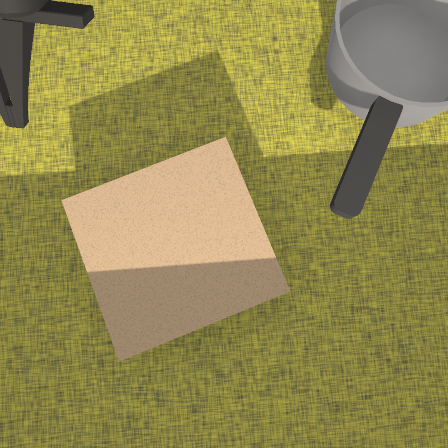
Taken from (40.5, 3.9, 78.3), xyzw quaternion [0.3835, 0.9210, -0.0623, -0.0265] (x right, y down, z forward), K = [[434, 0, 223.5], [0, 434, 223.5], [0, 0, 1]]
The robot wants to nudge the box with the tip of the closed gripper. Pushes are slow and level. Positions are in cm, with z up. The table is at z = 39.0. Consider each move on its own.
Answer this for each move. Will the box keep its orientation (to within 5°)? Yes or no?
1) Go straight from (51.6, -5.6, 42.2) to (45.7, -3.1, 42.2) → Yes
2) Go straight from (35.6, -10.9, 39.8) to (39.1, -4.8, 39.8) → Yes
